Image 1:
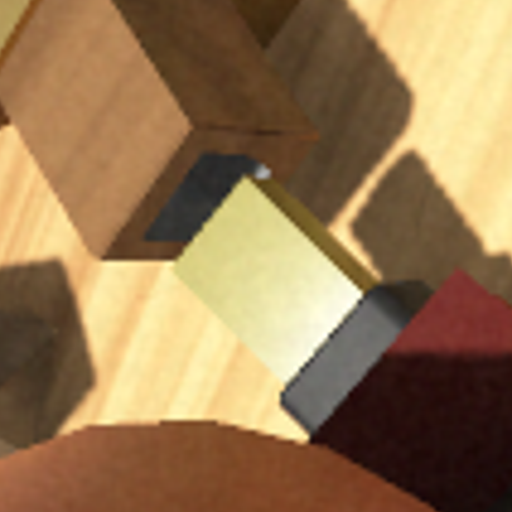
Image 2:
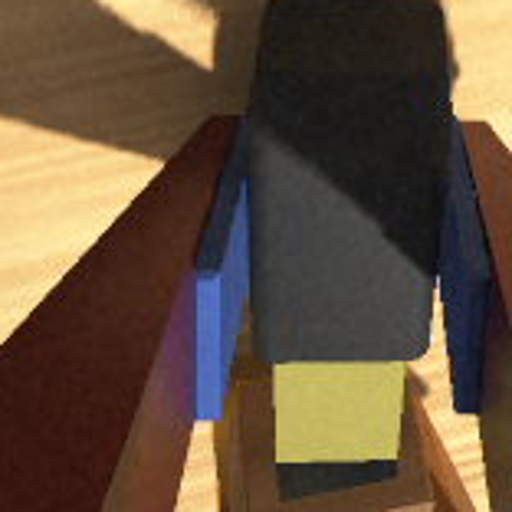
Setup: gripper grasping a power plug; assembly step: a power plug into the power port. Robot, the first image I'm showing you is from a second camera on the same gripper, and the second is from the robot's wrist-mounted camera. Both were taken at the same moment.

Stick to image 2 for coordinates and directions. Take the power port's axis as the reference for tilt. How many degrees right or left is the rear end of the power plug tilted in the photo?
10° left.
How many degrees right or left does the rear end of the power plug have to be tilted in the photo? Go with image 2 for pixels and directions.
10° right.
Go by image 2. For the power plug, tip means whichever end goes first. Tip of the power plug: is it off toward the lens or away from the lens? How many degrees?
Toward the lens, 12°
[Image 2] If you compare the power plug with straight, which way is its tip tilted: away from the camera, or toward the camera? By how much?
Toward the camera, 12 degrees
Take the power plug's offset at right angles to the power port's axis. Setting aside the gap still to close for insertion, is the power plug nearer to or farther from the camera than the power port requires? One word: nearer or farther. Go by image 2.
farther
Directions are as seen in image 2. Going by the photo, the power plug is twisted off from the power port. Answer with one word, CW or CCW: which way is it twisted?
CW
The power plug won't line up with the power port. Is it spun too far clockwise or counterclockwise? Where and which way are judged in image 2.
It's spun 12° too far clockwise.
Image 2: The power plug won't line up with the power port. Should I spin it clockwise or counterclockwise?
Spin it 12° counterclockwise.
